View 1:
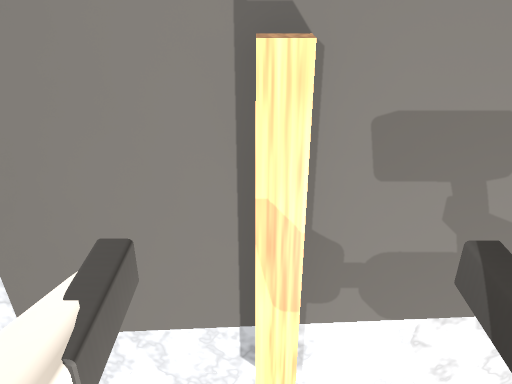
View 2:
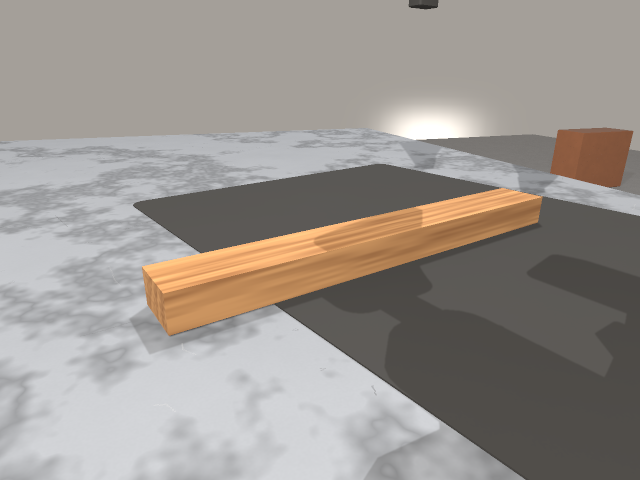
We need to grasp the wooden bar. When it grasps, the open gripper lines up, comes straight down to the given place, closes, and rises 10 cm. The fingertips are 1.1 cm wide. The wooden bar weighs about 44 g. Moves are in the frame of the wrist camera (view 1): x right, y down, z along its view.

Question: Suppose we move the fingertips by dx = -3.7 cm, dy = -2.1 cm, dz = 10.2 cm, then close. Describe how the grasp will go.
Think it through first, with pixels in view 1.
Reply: Open fingertips: [120, 185] and [284, 185]
Their height above the table: 0.8 cm
Way in: a finger hits the wooden bar at [286, 180].
Answer: A finger hits the wooden bar on the way in.
